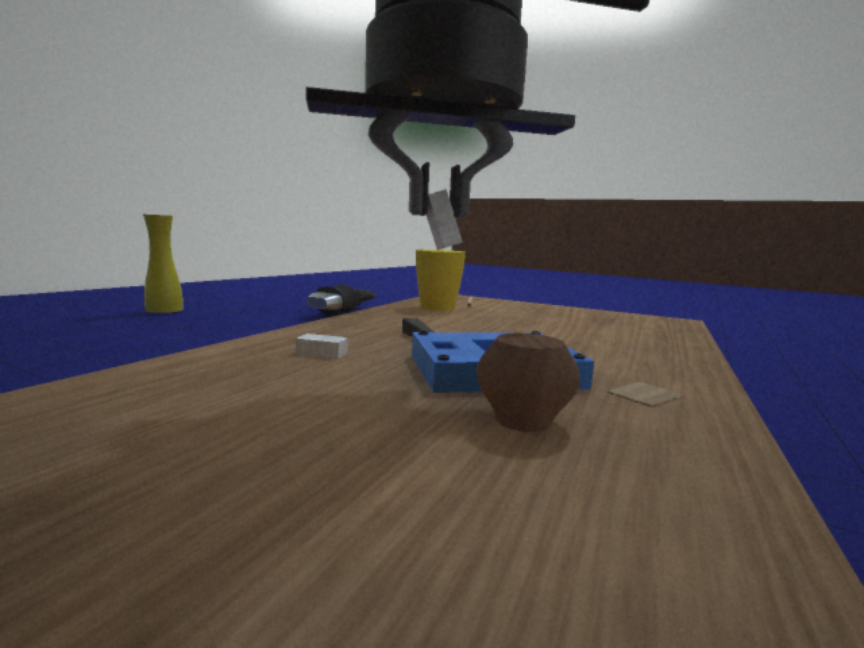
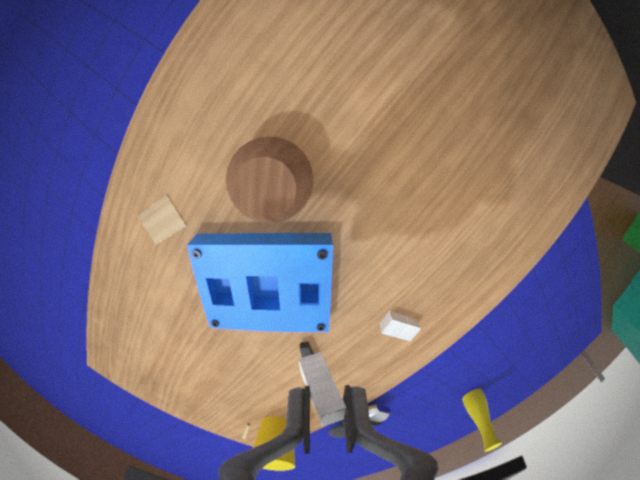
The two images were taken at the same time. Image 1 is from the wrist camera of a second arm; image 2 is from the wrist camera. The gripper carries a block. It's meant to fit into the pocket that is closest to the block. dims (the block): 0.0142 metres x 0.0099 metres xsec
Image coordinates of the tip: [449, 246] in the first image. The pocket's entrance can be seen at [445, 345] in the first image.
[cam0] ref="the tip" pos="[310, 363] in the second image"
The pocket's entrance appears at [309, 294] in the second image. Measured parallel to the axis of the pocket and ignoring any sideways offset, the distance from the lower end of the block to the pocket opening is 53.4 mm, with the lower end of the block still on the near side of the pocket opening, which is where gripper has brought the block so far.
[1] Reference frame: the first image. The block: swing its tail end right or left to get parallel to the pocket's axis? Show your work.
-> Tip at [449, 246]
20 mm back along its center line: [438, 208]
If it were straight, that would be at [451, 206]
The difference has a component of 13.6 px left
At about 1.95 px/mm, that's 13.6 / 1.95 = 7.0 mm
Its tail end leans asin(7.0 / 20) = 20° that way, so its tip points right
Answer: Right
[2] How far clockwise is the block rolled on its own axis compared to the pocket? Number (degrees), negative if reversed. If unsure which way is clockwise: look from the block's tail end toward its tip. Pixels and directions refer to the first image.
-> -5
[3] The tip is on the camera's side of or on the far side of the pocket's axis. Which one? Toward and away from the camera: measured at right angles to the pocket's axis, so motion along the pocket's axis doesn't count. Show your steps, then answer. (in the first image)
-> The first image: tip at [449, 246], pocket at [445, 345]
The second image: tip at [310, 363], pocket at [309, 294]
Let g be the gap along the axis, d the offset away from the first image's camera, and s the offset to the right in the first image
s ≈ -0.3 mm
In the first image it looks 51.2 mm out along the axis: 0.97 g + 0.24 d = 51.2
In the second image it looks 30.6 mm out along the axis: 0.62 g + 0.77 d - 0.17 s = 30.6
Solving: g = 53.7 mm, d = -3.5 mm
Answer: Camera's side
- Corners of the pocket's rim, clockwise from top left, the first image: [432, 341], [451, 341], [458, 348], [438, 348]
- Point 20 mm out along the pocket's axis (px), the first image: [446, 309]
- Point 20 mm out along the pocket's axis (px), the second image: [309, 317]
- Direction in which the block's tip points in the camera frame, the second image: [-0.33, -0.53, 0.78]
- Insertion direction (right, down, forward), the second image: [0.00, -0.45, 0.89]
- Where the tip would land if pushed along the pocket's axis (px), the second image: [311, 290]
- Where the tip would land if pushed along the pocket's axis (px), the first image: [444, 346]
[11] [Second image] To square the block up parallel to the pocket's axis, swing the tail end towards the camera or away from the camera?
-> Towards
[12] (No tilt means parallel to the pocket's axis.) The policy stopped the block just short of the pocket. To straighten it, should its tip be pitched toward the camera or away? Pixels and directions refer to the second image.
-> Its tip should be pitched away from the camera.
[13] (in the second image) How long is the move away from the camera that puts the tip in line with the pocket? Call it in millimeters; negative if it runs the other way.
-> 2.9
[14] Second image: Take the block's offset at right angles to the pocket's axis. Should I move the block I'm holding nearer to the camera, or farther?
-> I should move it farther.
